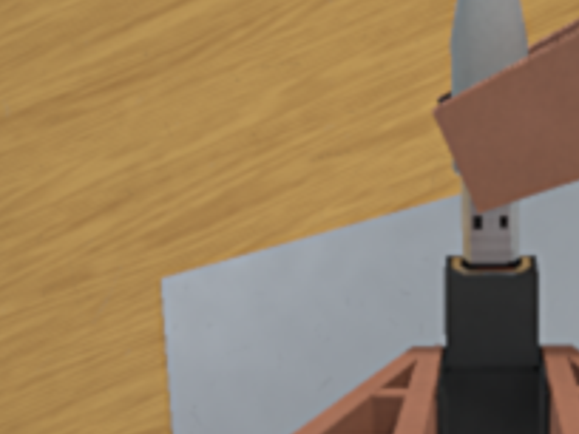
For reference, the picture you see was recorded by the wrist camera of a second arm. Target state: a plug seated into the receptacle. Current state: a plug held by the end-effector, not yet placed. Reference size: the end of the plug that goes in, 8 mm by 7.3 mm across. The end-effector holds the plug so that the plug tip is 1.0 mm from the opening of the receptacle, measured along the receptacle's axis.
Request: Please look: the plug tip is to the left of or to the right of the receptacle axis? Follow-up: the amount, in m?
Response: 0.000 m
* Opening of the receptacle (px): (491, 264)
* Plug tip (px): (491, 257)
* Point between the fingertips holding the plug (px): (457, 152)
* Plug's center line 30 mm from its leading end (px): (488, 35)
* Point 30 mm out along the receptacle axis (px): (488, 43)
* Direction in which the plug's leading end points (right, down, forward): [0.01, 0.95, 0.30]
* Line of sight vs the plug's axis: 77.3°
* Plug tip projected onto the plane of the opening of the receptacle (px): (491, 264)
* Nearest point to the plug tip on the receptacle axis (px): (491, 257)
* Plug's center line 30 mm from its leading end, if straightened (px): (488, 35)
